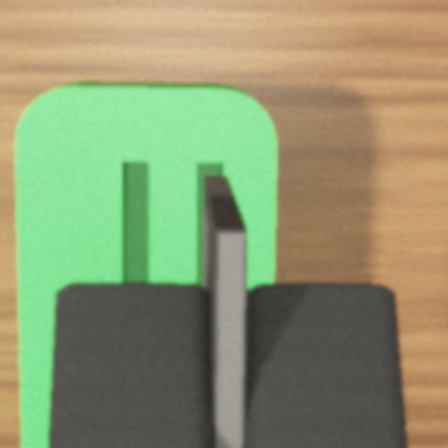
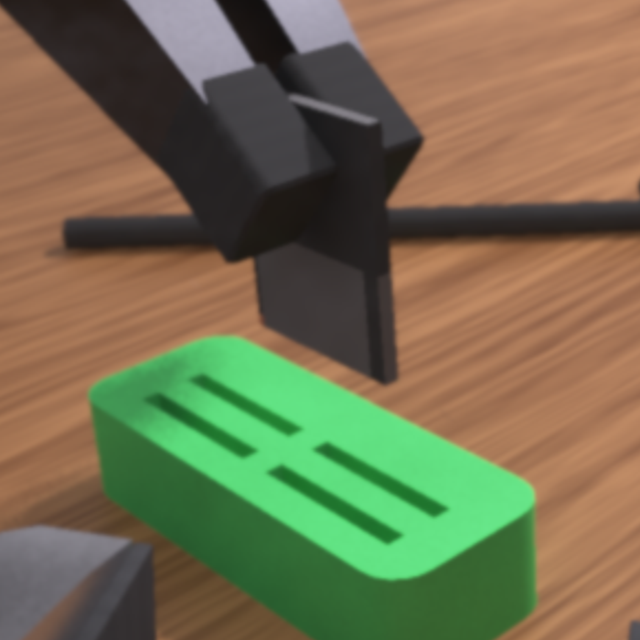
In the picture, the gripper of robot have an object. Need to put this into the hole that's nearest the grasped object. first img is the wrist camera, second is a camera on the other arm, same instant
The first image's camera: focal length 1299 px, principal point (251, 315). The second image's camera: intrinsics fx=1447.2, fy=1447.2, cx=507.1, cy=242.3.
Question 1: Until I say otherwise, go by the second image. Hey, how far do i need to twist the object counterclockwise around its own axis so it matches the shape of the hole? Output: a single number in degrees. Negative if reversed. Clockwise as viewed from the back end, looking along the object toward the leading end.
0
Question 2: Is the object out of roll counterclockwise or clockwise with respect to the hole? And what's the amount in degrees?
0°
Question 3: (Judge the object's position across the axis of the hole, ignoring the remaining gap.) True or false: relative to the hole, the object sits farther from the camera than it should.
False
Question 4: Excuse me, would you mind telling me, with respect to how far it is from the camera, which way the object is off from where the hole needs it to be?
Too near the camera
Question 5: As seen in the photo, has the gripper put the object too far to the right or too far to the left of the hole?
It has put it too far to the right.
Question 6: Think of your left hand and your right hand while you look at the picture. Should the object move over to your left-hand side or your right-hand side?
It should move over to the left-hand side.
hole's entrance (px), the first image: (209, 278)
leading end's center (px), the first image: (214, 308)
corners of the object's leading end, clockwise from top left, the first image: (204, 175), (227, 175), (224, 435), (201, 435)
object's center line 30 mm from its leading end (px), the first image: (228, 401)
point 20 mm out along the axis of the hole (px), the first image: (214, 319)
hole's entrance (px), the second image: (332, 502)
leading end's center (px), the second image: (326, 352)
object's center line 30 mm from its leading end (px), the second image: (306, 117)
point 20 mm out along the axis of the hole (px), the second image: (320, 364)
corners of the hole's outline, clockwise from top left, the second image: (264, 472), (281, 463), (405, 535), (387, 545)
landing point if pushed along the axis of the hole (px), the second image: (339, 506)
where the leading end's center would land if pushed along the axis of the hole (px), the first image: (208, 264)
